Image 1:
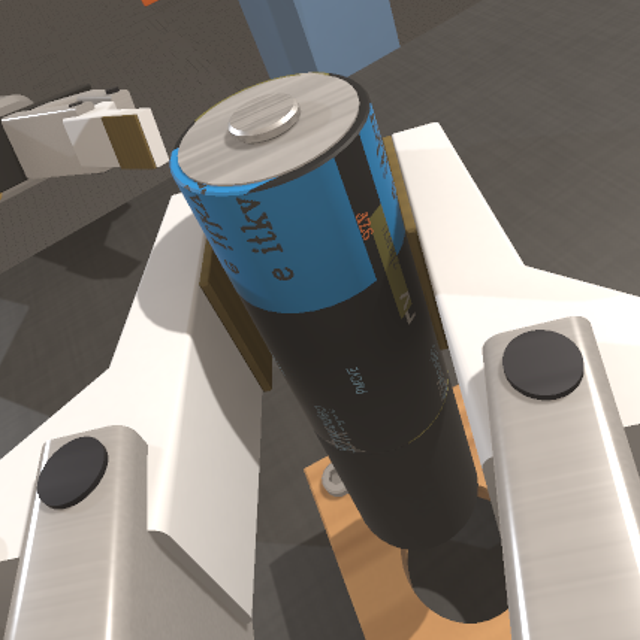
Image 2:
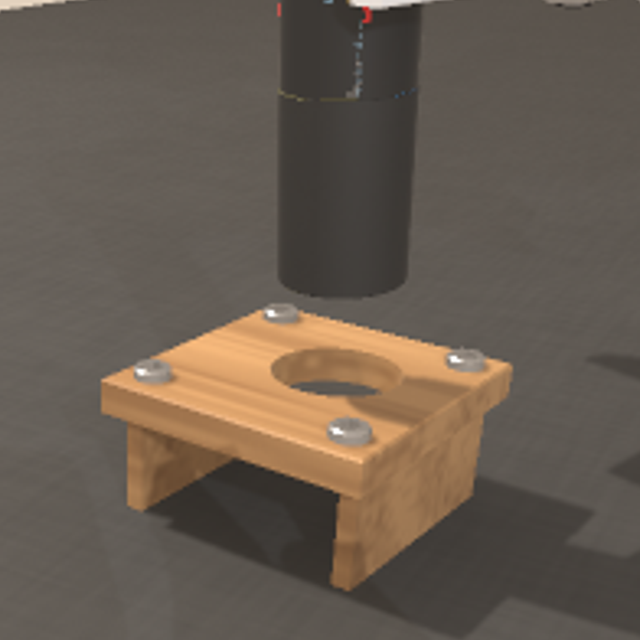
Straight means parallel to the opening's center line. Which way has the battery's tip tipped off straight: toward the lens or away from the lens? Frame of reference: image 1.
Toward the lens, by 4°.

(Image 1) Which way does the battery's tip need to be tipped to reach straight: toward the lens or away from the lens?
Away from the lens, by 4°.

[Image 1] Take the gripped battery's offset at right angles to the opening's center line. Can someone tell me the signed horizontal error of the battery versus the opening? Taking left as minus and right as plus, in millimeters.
-2.9 mm

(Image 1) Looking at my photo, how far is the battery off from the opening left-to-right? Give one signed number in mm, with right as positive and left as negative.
-2.9 mm

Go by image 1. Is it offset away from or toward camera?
Away

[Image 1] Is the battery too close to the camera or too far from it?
Too far
